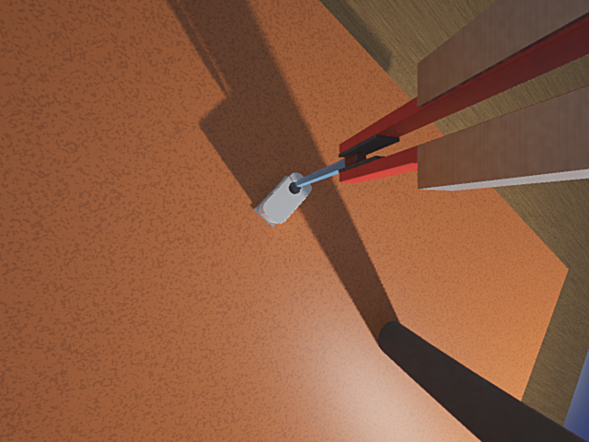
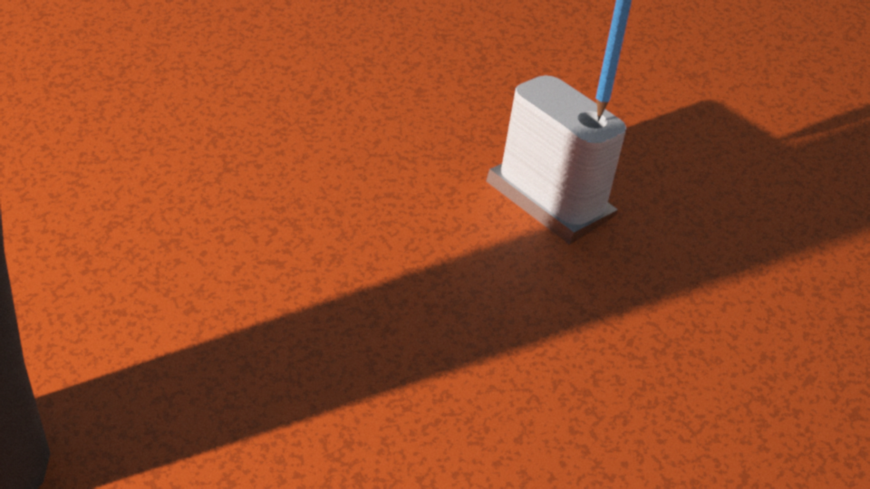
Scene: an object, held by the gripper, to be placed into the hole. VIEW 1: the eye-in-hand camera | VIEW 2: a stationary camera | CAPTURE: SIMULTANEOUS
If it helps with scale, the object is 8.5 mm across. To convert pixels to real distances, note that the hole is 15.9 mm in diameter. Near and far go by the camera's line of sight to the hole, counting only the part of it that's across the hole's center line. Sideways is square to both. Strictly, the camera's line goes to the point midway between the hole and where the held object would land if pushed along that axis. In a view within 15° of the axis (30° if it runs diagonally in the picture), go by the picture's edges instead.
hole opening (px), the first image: (294, 187)
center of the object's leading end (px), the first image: (295, 184)
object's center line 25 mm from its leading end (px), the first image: (301, 182)
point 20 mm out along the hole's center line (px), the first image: (299, 185)
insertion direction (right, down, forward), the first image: [-0.28, 0.02, 0.96]
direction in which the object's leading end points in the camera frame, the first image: [-0.31, 0.00, 0.95]
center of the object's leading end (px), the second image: (598, 120)
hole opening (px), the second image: (592, 119)
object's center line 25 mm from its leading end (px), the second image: (606, 83)
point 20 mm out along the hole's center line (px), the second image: (599, 89)
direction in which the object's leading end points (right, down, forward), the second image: [-0.08, 0.74, 0.67]
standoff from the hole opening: 0.2 mm
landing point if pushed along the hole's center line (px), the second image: (598, 120)
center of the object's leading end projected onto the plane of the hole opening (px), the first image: (294, 185)
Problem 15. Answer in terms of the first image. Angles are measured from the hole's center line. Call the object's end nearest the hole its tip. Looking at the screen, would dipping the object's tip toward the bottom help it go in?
Yes
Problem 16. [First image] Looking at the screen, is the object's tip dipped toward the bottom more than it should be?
No
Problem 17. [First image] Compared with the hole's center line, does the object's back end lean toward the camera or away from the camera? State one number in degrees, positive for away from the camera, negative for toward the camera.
+1
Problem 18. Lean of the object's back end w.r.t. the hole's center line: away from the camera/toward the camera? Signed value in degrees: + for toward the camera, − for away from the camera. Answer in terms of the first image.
-1
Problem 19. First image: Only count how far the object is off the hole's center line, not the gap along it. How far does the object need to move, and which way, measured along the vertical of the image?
2.9 mm toward the bottom
